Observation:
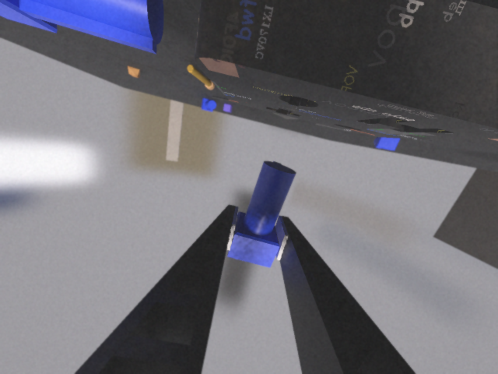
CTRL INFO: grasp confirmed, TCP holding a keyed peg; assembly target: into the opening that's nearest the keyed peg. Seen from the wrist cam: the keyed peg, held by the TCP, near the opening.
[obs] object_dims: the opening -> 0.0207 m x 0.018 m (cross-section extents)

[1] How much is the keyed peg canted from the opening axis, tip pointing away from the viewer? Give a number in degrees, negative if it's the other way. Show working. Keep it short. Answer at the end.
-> If it were straight, the keyed peg would be seen about 99° from end-on
It's seen about 100° from end-on
Its back end leans 100 - 99 = 1° away from the viewer, so its tip points toward the viewer
Final answer: -1
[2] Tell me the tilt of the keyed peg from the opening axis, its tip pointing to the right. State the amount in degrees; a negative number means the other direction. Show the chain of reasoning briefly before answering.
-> Tip at (279, 166)
50 mm back along its center line: (249, 246)
If it were straight, that would be at (256, 249)
The difference has a component of 7.3 px to the left
At about 1.72 px/mm, that's 7.3 / 1.72 = 4.2 mm
Its back end leans asin(4.2 / 50) = 5° that way, so its tip points to the right
Final answer: 5
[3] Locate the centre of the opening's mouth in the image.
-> (298, 101)
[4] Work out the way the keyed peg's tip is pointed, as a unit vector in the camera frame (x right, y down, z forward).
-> [0.30, -0.89, -0.34]
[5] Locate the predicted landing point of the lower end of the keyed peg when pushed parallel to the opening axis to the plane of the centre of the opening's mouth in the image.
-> (298, 101)
